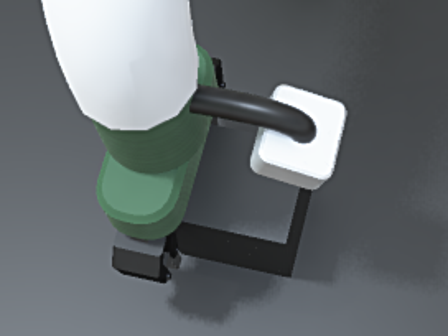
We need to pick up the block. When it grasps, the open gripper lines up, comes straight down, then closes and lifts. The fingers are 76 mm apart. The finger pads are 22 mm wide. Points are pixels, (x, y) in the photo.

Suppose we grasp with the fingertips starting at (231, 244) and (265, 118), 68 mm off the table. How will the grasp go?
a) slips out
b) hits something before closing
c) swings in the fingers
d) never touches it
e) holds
e
